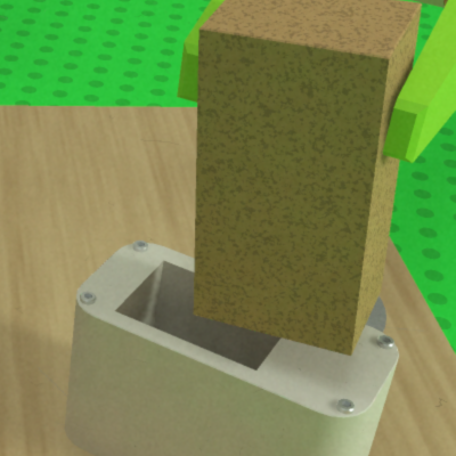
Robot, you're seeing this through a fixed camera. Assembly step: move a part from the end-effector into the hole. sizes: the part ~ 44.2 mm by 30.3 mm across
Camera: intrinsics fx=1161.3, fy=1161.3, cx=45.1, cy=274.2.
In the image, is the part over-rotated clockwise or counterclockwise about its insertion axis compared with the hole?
counterclockwise

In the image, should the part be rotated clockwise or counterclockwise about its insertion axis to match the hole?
clockwise

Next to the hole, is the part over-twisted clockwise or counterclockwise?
counterclockwise

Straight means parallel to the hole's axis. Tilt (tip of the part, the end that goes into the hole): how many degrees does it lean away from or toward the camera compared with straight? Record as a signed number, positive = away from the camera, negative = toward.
2°

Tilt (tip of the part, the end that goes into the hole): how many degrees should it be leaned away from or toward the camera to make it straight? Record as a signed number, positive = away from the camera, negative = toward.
-2°

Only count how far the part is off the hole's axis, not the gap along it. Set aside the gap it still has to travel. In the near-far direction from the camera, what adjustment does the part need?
Move it farther from the camera.

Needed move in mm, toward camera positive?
-6.1 mm

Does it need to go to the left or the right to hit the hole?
left

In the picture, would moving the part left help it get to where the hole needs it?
Yes

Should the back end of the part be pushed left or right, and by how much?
Right, 6°
